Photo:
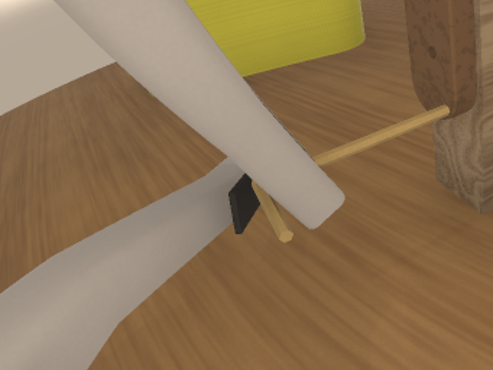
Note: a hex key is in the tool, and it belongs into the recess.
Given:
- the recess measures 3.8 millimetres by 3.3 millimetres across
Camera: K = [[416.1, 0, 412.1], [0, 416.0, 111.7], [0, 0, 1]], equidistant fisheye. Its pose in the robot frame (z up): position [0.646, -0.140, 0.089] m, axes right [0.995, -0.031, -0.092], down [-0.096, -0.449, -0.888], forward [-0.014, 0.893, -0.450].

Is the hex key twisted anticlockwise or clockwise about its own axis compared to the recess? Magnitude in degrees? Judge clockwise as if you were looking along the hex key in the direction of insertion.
Can't tell exactly from this view: probably between 37 deg clockwise and 18 deg anticlockwise. I'd look again from closer, or from another side.
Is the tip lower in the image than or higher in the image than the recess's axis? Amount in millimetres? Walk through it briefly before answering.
Tip at [447, 109], recess at [432, 52]
Gap along the axis ≈ 1.3 mm
Pushed straight in, it lands at [450, 108]
Its miss has a component of 58.7 px toward the bottom of the picture
Scale that way ≈ 3.76 px/mm
Offset = 58.7 / 3.76 = 15.6 mm
=> 15.6 mm lower
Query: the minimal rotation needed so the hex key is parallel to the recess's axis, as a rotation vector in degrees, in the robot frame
[0, 0, 0]
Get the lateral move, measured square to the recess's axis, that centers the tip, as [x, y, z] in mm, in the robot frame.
[-3.5, 5.5, 14.2]
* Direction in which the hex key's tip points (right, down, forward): [0.83, -0.32, 0.46]
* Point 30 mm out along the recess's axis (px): [328, 85]
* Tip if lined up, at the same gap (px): [428, 53]
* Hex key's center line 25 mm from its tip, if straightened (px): [364, 142]
